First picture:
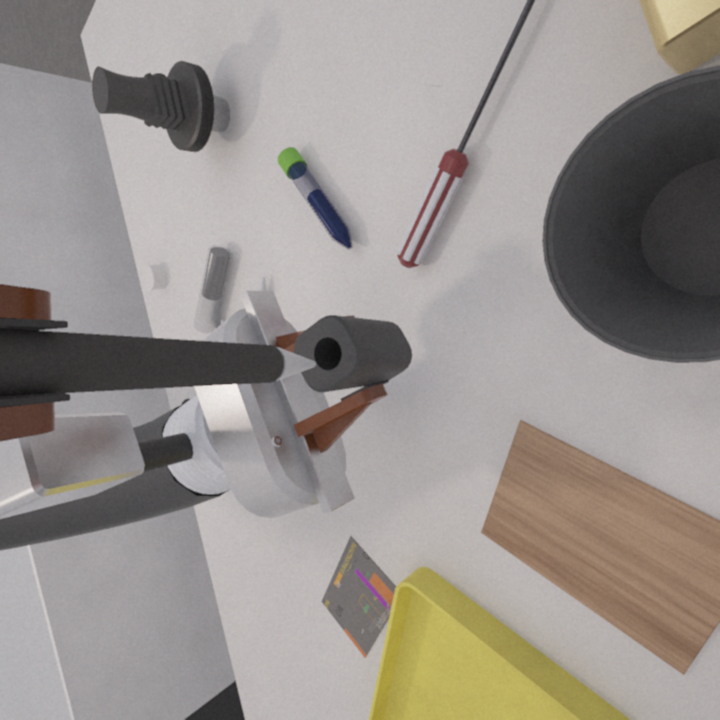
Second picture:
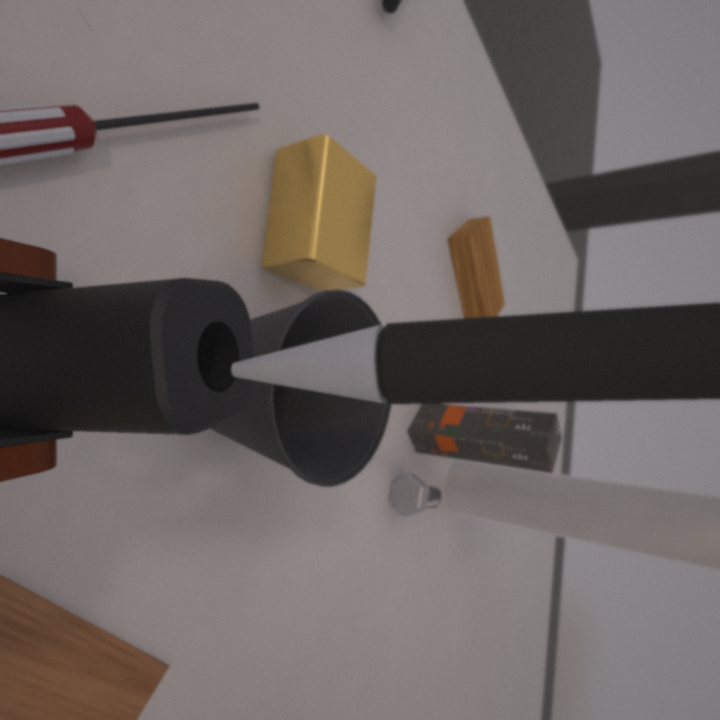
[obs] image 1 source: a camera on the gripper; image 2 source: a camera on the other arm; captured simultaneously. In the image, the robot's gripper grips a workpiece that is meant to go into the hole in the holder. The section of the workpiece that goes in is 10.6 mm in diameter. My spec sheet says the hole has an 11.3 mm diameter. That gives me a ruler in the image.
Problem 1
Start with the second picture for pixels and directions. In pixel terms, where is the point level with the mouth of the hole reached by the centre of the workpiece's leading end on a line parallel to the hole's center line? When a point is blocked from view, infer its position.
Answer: (205, 370)
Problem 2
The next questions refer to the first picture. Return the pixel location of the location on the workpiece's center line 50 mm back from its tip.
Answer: (197, 363)
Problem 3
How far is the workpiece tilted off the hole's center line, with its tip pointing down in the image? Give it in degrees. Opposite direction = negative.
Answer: +2
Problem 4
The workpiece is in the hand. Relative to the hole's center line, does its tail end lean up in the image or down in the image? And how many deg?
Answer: up, 2 degrees
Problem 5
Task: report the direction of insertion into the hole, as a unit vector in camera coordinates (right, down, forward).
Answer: [0.48, -0.02, 0.87]
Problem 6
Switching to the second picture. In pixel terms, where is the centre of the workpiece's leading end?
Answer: (235, 369)
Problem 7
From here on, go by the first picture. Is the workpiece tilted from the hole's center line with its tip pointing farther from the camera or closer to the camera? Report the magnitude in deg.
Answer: farther, 2 degrees
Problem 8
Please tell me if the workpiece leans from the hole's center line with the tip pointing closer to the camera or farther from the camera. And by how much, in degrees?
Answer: farther, 2 degrees
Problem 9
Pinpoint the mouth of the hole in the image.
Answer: (327, 353)
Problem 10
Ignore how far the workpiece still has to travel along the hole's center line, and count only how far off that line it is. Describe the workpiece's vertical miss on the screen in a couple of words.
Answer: Too far down
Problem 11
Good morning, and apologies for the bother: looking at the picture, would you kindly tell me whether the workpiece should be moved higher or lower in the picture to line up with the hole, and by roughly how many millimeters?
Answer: Higher, by 3.3 mm
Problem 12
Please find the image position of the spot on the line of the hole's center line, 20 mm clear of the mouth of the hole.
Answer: (291, 354)
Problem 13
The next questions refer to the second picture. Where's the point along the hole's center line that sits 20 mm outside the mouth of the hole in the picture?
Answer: (338, 353)
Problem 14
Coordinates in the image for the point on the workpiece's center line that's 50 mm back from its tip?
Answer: (608, 355)
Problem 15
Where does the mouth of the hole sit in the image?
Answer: (219, 356)
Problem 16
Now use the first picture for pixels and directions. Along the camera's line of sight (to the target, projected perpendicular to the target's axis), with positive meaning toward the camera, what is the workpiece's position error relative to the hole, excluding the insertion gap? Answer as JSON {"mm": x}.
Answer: {"mm": -2.6}
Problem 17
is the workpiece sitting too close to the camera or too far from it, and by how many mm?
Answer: too far from the camera, 2.6 mm
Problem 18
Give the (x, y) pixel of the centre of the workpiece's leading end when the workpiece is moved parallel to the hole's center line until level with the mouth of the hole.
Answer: (321, 363)
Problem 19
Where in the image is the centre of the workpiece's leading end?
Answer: (313, 364)
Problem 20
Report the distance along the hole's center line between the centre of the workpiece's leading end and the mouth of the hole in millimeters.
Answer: 5.1 mm
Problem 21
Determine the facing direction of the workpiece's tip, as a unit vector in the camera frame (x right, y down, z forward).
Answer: [0.46, 0.01, 0.89]
